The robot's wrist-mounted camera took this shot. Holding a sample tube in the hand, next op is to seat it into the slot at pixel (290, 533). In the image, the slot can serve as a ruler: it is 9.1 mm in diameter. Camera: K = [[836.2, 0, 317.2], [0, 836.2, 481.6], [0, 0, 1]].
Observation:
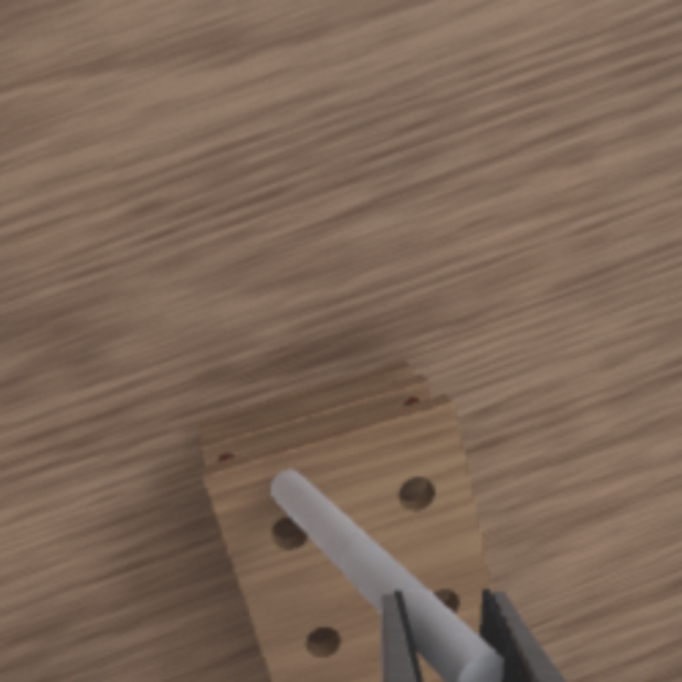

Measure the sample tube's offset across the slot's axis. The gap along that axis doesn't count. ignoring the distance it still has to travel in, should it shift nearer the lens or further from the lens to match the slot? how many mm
further from the lens, 12.2 mm
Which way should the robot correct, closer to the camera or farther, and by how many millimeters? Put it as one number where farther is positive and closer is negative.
+12.2 mm
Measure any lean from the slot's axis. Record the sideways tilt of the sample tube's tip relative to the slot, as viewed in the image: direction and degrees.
Left, 12°
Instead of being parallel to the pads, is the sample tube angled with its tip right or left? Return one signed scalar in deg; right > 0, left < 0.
-20
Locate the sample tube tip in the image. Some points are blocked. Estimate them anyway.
(286, 486)
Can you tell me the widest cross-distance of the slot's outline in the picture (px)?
38
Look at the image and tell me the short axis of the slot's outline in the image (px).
34
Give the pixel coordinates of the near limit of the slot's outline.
(284, 516)
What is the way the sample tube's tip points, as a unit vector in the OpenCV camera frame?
[-0.36, -0.32, 0.88]
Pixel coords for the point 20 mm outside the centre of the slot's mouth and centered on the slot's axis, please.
(301, 570)
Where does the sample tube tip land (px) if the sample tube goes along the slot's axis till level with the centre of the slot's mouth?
(286, 484)
